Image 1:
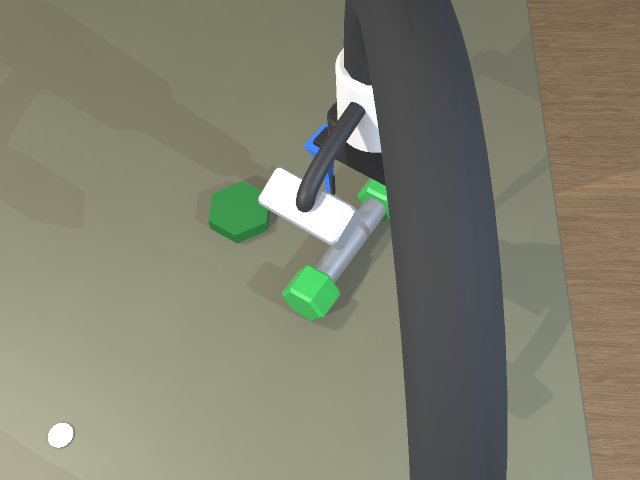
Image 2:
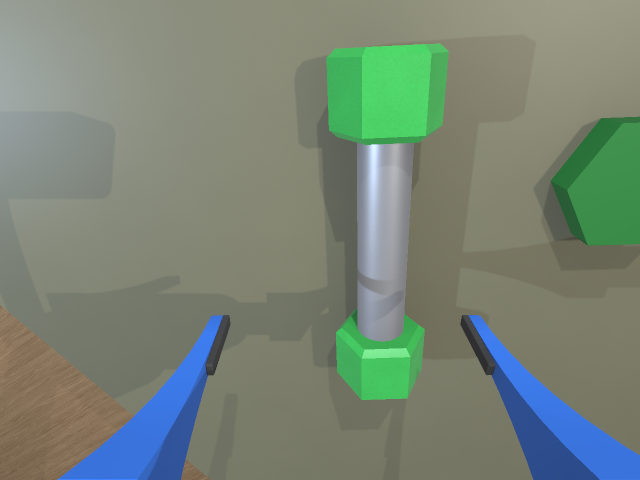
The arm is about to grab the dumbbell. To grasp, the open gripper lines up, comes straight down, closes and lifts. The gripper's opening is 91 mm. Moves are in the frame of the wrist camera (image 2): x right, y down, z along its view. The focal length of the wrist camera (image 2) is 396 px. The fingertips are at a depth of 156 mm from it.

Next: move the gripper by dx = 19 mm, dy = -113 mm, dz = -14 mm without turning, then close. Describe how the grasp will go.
The fingers miss it, and close on air.

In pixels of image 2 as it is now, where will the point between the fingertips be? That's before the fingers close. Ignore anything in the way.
(399, 14)

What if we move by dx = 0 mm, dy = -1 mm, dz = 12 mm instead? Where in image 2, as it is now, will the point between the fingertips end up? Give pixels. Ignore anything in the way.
(343, 311)

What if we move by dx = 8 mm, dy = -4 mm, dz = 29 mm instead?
(358, 299)

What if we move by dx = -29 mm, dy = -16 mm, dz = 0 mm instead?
(272, 280)

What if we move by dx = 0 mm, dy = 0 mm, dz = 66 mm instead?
(337, 295)

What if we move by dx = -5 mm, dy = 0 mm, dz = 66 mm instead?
(329, 295)
